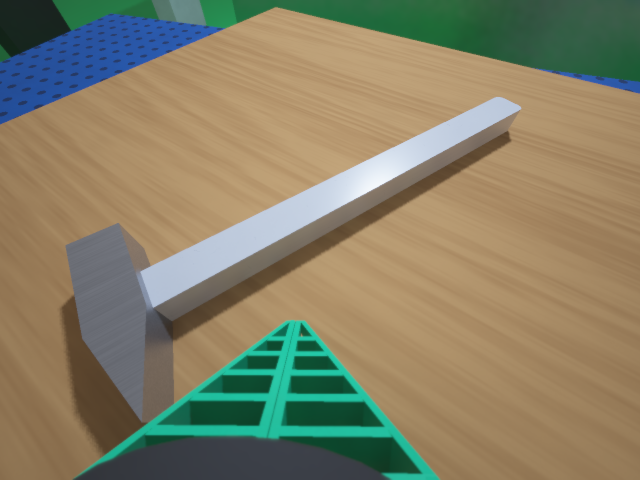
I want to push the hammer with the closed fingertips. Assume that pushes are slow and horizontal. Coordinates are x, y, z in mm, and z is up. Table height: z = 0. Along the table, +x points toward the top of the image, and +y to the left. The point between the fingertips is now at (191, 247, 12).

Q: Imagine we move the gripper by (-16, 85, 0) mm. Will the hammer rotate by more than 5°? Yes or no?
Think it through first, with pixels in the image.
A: The push goes from (295, 325) to (44, 373).
In the image, it goes mostly left.
The center of mass is at (177, 276).
The push's line passes below the center of mass.
Pushing left, below the center of mass, turns it clockwise.
Answer: Yes

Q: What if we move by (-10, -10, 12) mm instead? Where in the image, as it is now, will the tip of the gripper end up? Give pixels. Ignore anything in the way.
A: (321, 345)

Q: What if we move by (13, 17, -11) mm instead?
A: (260, 304)

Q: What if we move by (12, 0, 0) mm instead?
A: (297, 295)
